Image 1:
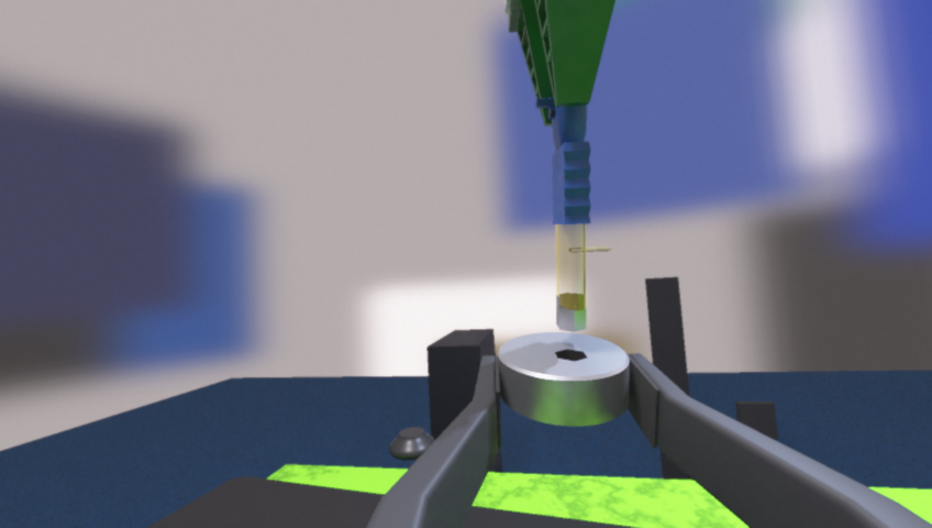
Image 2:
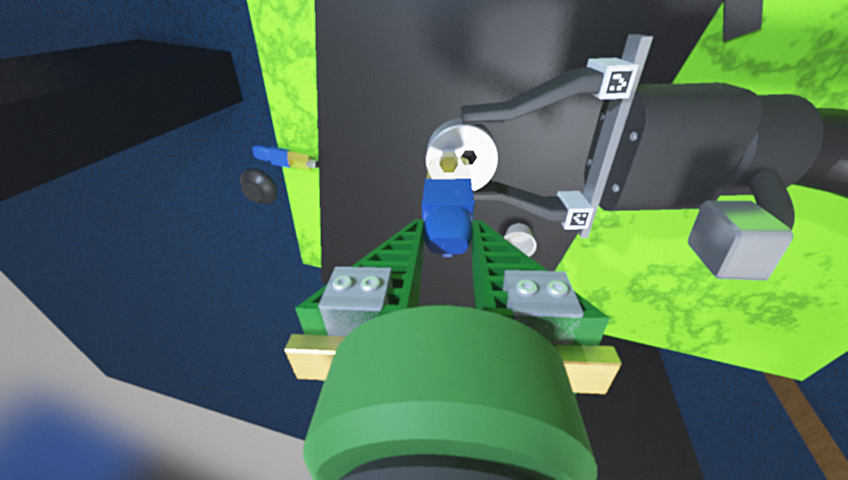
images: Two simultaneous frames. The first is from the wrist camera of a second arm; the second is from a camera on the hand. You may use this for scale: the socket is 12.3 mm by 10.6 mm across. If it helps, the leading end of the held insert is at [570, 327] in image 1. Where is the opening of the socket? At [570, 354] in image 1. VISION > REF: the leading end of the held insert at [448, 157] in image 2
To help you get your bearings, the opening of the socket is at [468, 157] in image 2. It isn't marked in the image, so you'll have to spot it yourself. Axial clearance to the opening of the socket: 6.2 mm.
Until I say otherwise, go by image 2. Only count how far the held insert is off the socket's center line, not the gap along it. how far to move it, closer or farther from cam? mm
farther, 4.0 mm
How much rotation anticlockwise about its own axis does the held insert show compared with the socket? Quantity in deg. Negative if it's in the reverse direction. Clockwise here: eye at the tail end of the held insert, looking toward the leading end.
0
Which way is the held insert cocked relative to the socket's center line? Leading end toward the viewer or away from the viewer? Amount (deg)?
0°
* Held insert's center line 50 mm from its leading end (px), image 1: [569, 200]
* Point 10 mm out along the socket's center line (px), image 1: [570, 328]
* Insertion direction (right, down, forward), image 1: [0.04, 0.99, 0.12]
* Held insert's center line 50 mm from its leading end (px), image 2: [448, 193]
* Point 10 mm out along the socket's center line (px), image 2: [469, 163]
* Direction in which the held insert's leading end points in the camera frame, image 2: [0.08, -0.59, 0.81]
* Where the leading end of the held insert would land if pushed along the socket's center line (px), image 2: [448, 153]
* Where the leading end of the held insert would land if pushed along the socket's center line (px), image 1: [571, 342]
